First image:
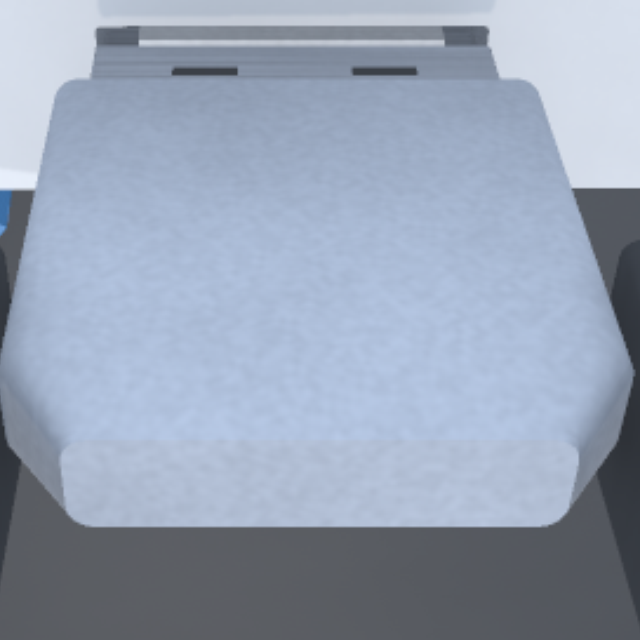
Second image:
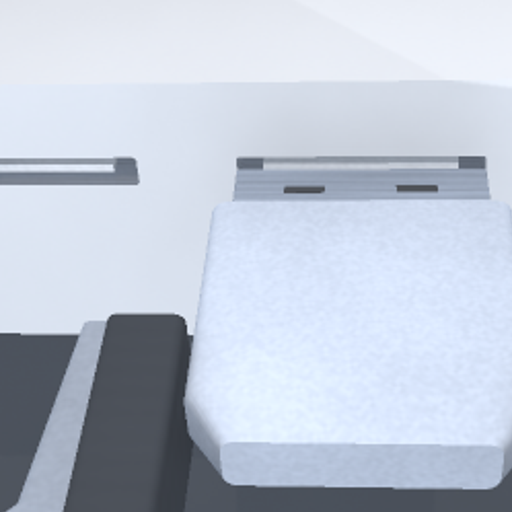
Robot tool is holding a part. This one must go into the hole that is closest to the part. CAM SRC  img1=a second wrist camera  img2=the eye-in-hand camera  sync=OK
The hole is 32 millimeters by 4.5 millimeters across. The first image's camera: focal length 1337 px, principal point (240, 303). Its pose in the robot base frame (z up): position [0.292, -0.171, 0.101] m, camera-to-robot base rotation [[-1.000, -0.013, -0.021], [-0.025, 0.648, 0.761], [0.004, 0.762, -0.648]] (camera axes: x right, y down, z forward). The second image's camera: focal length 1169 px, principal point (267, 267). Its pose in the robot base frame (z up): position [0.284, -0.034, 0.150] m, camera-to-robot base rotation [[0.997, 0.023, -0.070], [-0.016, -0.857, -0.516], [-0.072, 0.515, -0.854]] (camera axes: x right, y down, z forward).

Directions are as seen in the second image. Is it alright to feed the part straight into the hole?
Yes. It's lined up and straight, so slide it straight in.
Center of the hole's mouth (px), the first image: (291, 50)
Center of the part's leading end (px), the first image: (292, 66)
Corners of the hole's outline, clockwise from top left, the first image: (94, 26), (489, 25), (483, 74), (98, 75)
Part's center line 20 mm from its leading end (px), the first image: (301, 208)
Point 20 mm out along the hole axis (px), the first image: (301, 187)
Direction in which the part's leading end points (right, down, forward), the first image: [0.00, -0.63, 0.78]
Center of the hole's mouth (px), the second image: (360, 170)
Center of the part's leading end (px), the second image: (360, 180)
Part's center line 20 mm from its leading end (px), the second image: (360, 286)
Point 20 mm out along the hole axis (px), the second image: (359, 274)
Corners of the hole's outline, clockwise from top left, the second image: (236, 157), (486, 155), (484, 183), (238, 184)
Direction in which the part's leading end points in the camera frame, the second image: [0.06, -0.66, 0.74]
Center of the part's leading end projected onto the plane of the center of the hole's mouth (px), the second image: (360, 169)
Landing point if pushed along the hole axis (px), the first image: (291, 52)
